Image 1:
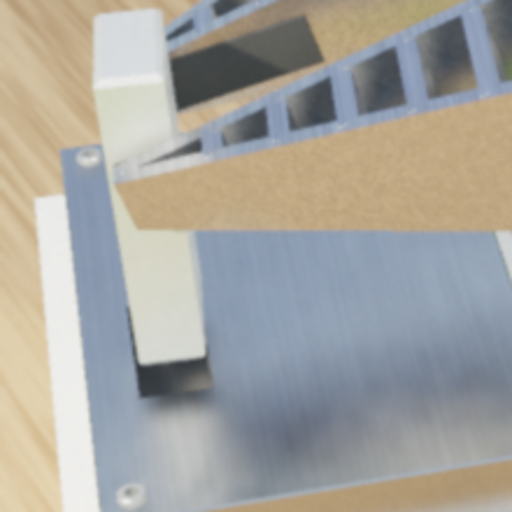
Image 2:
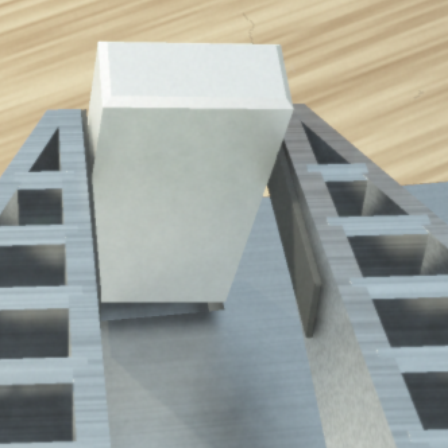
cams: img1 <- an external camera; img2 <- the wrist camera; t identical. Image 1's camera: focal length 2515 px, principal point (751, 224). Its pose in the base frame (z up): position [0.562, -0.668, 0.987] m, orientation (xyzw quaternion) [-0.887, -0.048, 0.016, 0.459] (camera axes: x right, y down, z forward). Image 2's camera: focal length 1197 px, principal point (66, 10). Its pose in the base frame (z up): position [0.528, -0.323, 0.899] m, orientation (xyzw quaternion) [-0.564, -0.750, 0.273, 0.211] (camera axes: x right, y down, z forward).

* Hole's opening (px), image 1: (169, 346)
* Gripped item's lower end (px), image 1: (171, 323)
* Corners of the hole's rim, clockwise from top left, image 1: (126, 306), (198, 296), (214, 387), (139, 399)
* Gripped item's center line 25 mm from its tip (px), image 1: (152, 200)
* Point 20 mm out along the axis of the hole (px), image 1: (155, 252)
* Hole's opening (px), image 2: (140, 282)
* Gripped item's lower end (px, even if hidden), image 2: (146, 275)
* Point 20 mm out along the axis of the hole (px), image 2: (147, 221)
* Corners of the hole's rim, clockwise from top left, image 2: (57, 256), (211, 242), (224, 309), (65, 324)
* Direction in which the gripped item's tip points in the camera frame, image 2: [-0.07, 0.66, 0.75]
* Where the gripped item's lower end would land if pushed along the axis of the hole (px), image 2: (144, 287)
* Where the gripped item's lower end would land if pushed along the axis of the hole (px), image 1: (174, 343)

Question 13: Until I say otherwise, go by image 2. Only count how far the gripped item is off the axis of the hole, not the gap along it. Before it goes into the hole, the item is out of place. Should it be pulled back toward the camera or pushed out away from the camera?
Pushed out

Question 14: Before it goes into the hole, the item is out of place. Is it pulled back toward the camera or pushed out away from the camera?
Pulled back

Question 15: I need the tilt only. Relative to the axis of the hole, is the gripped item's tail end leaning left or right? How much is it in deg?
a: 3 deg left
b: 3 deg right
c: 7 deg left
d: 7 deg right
b

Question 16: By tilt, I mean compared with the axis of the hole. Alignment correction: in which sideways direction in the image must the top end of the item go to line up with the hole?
Left

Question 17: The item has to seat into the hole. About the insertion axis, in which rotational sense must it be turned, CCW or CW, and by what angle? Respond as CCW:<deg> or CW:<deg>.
CCW:4

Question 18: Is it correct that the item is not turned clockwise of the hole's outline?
No

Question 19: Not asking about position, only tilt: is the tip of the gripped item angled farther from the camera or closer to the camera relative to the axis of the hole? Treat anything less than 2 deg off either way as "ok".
ok

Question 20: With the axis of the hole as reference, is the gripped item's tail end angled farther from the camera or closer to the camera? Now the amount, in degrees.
1 deg farther

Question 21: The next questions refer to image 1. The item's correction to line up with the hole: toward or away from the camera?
Toward
